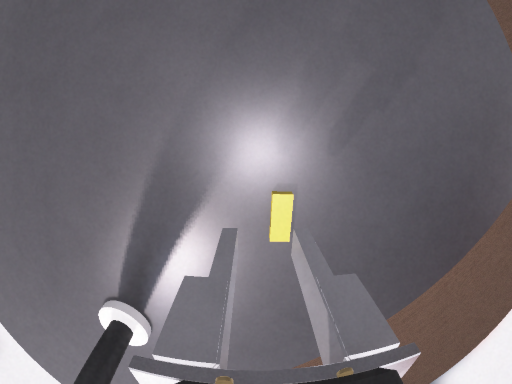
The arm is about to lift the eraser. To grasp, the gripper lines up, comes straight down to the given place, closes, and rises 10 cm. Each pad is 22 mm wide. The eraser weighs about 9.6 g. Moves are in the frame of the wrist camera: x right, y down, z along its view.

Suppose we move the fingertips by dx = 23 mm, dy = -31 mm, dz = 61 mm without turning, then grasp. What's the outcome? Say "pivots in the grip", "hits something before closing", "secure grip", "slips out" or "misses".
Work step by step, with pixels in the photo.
Open fingertips: (266, 195) and (305, 195)
Their height above the table: 15 mm
Way in: clear.
Between the pads: nothing. They close 3 mm short of it.
Answer: misses

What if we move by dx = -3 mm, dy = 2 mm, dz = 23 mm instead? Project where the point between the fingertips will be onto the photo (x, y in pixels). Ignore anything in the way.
(260, 237)

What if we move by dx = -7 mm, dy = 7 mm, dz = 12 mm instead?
(255, 246)

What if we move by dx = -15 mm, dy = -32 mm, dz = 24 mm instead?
(245, 194)

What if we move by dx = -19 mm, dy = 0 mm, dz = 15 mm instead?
(239, 237)

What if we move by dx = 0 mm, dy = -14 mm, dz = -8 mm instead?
(265, 224)

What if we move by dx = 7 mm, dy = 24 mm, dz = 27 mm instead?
(272, 262)

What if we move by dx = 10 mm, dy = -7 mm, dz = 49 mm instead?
(274, 222)

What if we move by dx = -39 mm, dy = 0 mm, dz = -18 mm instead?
(204, 247)
